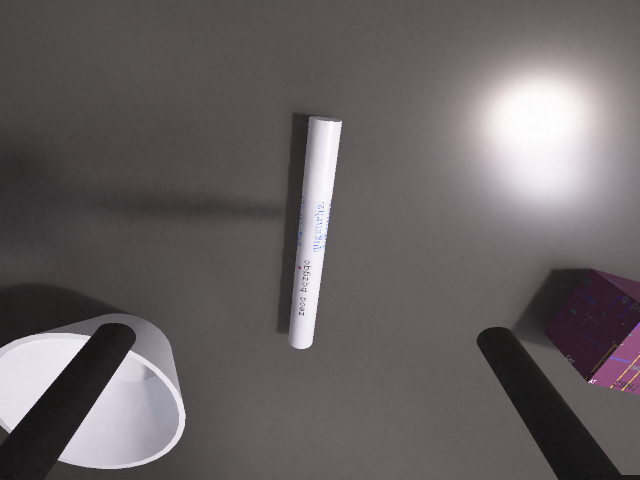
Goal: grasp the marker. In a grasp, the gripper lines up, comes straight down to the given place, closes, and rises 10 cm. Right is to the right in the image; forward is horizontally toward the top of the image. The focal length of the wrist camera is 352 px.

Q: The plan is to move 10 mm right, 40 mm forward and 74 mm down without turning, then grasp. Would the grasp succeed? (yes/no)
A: no

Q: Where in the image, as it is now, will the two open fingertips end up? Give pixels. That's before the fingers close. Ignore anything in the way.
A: (214, 155) and (447, 160)

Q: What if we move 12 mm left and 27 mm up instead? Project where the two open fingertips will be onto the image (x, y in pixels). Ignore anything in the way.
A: (36, 408) and (471, 409)

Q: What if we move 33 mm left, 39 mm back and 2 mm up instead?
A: (65, 425) and (366, 426)

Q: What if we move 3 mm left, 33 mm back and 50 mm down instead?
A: (194, 316) and (414, 319)

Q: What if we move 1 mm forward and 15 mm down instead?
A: (156, 303) and (458, 307)
